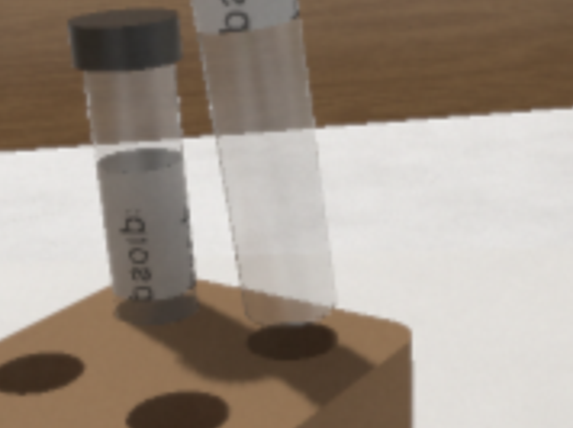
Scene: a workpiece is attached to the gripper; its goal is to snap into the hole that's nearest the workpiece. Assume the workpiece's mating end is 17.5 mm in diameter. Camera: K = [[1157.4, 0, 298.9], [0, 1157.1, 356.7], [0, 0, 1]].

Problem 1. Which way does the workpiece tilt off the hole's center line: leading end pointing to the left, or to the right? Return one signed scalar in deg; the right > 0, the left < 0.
+4.6
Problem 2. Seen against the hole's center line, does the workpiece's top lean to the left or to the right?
left
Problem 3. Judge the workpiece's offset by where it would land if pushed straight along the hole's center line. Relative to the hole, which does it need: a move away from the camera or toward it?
away
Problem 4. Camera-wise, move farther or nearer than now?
Farther
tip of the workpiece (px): [291, 310]
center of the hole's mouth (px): [292, 340]
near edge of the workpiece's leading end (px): [292, 327]
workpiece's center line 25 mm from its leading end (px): [272, 182]
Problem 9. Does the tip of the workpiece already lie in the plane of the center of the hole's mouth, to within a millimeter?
no
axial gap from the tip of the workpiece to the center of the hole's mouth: 9 mm
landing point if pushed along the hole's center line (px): [294, 351]
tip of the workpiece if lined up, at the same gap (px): [290, 299]
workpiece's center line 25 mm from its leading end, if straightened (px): [283, 181]
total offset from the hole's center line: 5 mm
